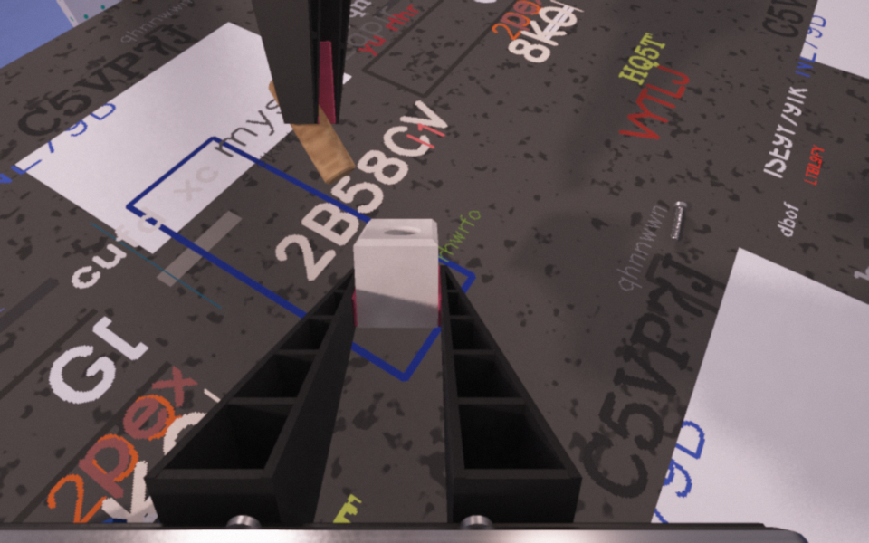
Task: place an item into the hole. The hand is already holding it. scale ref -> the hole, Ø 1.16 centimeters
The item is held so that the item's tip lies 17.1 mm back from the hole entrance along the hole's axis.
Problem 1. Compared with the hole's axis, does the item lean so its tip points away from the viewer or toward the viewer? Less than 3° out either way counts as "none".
toward

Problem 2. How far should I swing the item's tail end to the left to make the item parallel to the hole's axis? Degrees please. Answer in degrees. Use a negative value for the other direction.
-29

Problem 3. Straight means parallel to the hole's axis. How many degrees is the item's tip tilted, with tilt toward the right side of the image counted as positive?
29°

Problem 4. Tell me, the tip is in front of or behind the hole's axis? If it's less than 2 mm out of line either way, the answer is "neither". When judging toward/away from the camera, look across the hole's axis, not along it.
behind

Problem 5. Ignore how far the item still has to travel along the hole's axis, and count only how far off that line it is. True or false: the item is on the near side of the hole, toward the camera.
False
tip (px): (341, 176)
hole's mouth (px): (400, 230)
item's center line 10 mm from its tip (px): (325, 149)
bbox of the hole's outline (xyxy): [383, 226, 418, 234]
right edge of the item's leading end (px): (354, 168)
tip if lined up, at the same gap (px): (399, 177)
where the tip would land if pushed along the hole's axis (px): (344, 227)
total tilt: 32°
